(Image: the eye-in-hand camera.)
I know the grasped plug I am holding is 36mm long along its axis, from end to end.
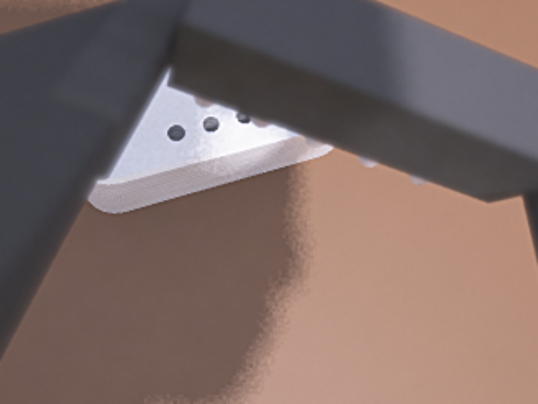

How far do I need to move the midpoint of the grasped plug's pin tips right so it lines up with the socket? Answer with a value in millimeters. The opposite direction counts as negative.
-2.4

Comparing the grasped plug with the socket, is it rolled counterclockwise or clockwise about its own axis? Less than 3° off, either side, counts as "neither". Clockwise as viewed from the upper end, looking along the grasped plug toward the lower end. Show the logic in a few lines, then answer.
Across its lower end, its midline runs from (194, 92) to (428, 177)
Matched to the socket, that would run from (190, 171) to (425, 107)
So it's rolled about 35° clockwise
Answer: Clockwise

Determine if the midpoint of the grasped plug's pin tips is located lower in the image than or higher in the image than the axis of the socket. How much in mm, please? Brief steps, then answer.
Lower end at (316, 136), socket at (244, 115)
Gap along the axis ≈ 68.0 mm
Pushed straight in, it lands at (248, 211)
Its miss has a component of 95.5 px down in the image
Scale that way ≈ 4.27 px/mm
Offset = 95.5 / 4.27 = 22.4 mm
Answer: 22.4 mm lower

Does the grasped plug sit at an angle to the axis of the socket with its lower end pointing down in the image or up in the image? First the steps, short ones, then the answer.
Lower end at (316, 136)
30 mm back along its center line: (391, 79)
If it were straight, that would be at (383, 62)
The difference has a component of 15.0 px down in the image
At about 9.33 px/mm, that's 15.0 / 9.33 = 1.6 mm
Its upper end leans asin(1.6 / 30) = 3° that way, so its lower end points up in the image
Answer: Up

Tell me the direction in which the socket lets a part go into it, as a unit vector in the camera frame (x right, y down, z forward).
[-0.31, 0.34, 0.89]

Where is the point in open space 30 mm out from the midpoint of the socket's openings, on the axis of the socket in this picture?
(265, 73)
